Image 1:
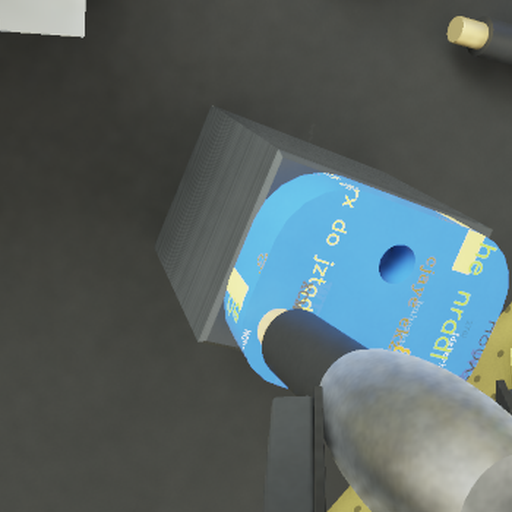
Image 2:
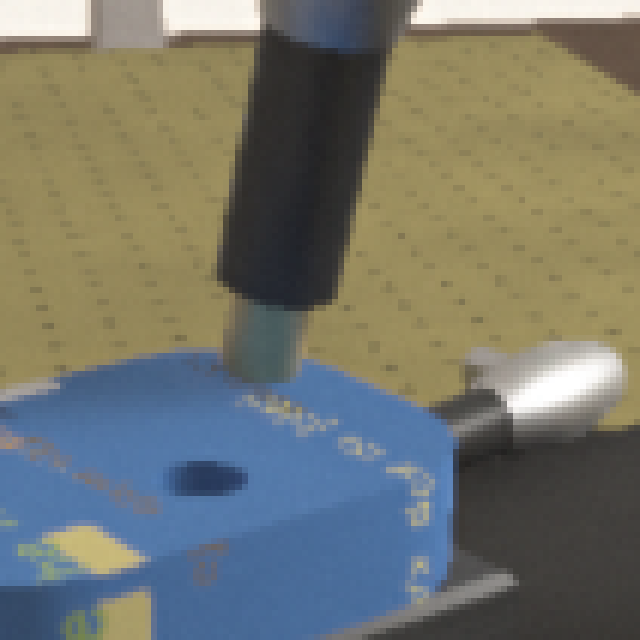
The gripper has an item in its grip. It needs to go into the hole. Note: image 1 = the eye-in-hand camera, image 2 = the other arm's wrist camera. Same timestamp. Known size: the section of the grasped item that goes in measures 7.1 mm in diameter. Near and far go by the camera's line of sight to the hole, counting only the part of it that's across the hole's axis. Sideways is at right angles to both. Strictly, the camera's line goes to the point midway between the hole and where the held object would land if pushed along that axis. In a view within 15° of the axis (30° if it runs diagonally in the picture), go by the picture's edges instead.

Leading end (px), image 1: x=277, y=329
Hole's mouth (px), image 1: x=397, y=264
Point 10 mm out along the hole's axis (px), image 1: x=427, y=287
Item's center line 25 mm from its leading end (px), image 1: x=341, y=380
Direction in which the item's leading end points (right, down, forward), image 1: [-0.38, -0.03, 0.92]
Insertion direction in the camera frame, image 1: [-0.38, -0.24, 0.89]
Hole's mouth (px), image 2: x=201, y=479
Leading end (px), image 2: x=259, y=365
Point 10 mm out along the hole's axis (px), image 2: x=199, y=356
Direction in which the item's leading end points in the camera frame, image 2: [-0.19, 0.82, 0.55]
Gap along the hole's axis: 0.9 mm
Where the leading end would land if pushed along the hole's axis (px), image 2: x=259, y=375
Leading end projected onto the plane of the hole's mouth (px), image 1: x=275, y=326
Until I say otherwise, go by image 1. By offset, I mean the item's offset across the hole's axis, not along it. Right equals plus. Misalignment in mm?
-22.1 mm
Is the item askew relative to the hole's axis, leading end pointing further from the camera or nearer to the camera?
Further
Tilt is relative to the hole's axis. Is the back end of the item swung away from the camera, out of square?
No
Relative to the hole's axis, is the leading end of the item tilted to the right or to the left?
Left
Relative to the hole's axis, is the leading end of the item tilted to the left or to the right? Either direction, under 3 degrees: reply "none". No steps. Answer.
Left
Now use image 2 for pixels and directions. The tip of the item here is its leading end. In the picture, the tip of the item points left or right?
left
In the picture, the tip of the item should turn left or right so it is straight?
right
